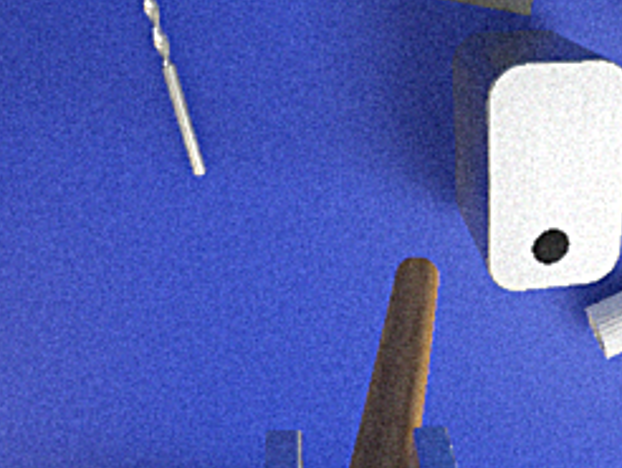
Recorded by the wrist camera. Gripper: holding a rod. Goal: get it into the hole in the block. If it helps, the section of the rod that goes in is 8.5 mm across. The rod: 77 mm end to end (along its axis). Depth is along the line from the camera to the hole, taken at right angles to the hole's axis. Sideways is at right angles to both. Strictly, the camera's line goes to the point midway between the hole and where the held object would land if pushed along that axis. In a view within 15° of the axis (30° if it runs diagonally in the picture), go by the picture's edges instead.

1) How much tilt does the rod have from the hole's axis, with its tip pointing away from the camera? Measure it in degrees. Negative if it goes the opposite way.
6
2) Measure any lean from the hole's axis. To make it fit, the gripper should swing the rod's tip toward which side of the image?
Left
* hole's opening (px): (551, 246)
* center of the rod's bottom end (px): (417, 275)
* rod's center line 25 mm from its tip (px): (404, 351)
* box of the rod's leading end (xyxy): [395, 256, 439, 294]
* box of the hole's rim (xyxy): [531, 227, 570, 265]
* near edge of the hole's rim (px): (544, 230)
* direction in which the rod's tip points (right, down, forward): [0.18, -0.45, 0.88]
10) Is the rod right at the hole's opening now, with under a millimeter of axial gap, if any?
no
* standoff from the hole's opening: 0.5 cm
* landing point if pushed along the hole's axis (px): (413, 264)
